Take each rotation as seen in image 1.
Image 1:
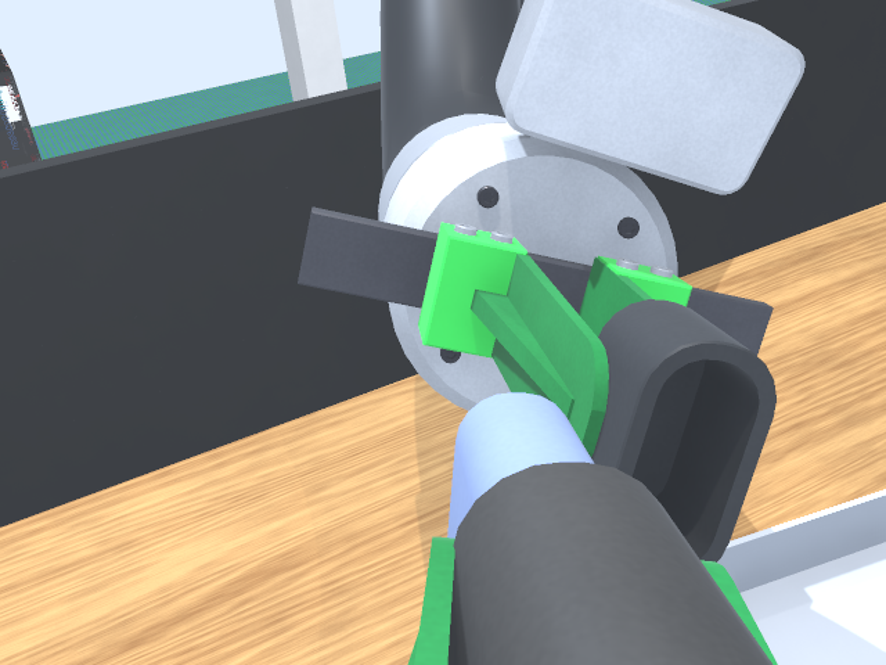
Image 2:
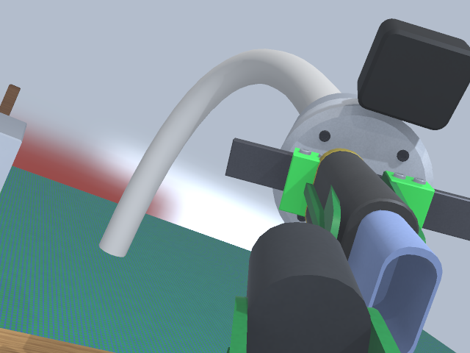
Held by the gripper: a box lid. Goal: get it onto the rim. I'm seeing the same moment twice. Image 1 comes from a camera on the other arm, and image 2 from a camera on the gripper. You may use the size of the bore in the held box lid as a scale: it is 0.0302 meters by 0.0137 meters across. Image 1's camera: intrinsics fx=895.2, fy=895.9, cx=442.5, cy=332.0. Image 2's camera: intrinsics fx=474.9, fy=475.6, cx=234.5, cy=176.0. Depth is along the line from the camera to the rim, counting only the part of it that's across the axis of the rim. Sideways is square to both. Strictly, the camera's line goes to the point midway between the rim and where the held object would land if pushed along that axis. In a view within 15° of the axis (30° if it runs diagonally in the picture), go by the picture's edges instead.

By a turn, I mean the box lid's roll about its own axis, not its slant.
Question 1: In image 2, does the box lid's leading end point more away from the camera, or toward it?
away

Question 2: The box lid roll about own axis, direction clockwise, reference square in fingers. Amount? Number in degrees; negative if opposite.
+1
